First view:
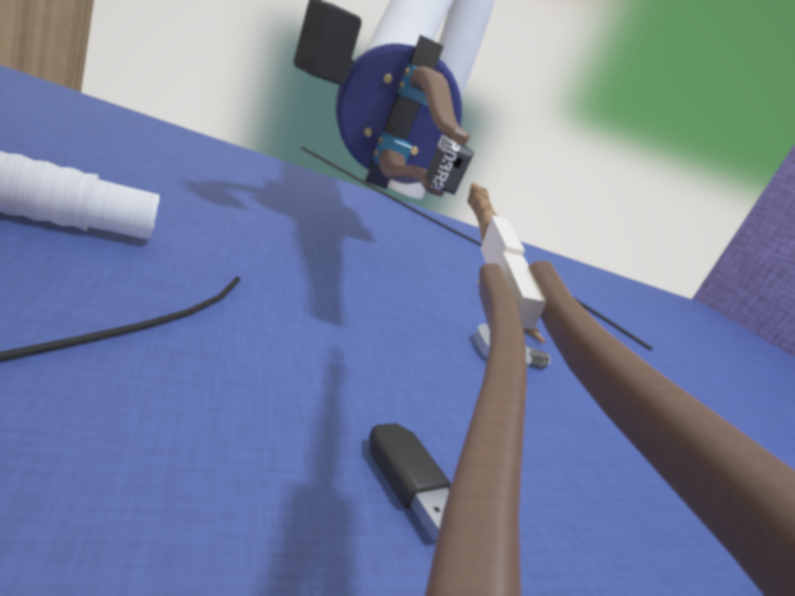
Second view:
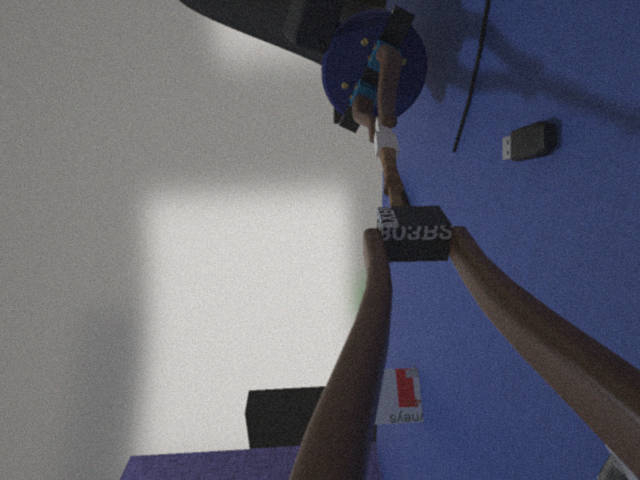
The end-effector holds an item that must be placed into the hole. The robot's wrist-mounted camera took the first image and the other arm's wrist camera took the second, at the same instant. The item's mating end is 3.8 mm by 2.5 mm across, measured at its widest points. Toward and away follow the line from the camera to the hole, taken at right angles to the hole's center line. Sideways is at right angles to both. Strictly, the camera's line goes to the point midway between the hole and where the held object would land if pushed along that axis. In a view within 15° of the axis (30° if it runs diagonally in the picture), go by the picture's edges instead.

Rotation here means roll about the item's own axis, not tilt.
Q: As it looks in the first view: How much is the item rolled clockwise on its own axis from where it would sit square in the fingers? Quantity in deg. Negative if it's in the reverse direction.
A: 17

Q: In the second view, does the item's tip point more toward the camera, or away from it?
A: Toward

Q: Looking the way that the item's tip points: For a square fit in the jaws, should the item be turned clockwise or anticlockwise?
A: Anticlockwise

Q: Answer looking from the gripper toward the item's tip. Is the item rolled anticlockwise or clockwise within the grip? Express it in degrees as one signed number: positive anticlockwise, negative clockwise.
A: -17

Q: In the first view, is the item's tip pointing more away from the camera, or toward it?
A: Away
